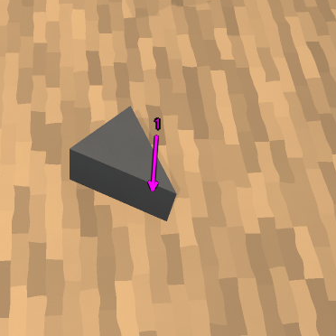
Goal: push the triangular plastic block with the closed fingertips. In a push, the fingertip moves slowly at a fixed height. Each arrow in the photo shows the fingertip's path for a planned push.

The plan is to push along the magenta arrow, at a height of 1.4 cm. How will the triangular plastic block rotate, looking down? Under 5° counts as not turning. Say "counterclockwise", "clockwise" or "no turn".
clockwise

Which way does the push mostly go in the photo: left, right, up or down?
down

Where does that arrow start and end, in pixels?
From (156, 136) to (152, 189)
